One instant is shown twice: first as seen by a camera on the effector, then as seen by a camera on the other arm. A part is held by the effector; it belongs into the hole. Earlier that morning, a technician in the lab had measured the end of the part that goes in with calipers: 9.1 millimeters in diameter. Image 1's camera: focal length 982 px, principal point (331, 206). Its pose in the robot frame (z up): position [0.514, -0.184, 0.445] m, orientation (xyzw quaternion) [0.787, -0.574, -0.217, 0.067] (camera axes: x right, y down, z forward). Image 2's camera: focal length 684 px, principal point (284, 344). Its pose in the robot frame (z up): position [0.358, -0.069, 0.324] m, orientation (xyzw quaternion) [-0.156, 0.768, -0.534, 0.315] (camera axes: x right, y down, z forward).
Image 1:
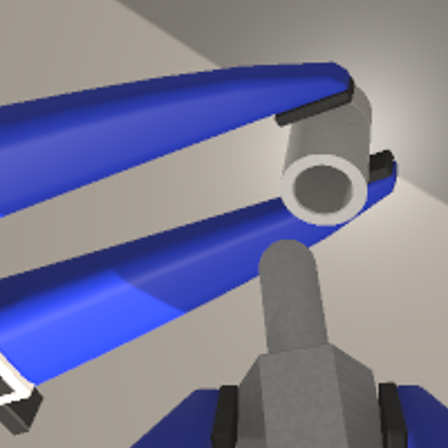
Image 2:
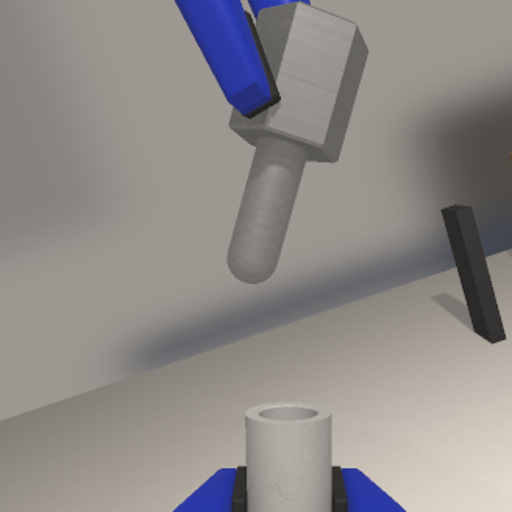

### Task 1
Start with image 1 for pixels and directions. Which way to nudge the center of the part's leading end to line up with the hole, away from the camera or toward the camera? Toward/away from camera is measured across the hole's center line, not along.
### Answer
Away
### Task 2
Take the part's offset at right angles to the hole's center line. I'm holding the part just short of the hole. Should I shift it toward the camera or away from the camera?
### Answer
I should shift it away from the camera.
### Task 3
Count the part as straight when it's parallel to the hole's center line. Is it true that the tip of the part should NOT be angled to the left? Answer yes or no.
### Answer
yes
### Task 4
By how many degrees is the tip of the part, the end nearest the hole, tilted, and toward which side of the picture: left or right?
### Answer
12.7° to the left
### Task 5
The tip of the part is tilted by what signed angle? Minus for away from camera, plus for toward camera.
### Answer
+11.4°
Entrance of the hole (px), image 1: (323, 190)
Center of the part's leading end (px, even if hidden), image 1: (284, 246)
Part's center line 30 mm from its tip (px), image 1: (306, 411)
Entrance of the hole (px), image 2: (288, 412)
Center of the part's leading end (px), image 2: (245, 282)
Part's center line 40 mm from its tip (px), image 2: (307, 59)
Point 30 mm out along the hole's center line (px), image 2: (286, 249)
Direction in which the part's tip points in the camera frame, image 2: [-0.27, 0.96, 0.08]
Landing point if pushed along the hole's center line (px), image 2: (248, 414)
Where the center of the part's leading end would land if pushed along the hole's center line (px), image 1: (298, 162)
